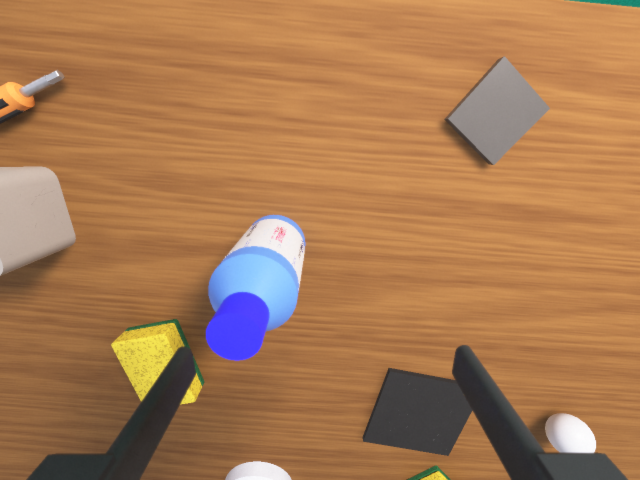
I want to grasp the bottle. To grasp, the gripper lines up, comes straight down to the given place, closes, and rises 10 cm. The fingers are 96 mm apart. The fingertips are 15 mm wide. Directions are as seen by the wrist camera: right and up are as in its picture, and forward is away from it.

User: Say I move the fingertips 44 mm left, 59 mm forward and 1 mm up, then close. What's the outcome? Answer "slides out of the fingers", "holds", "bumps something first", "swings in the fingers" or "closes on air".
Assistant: holds
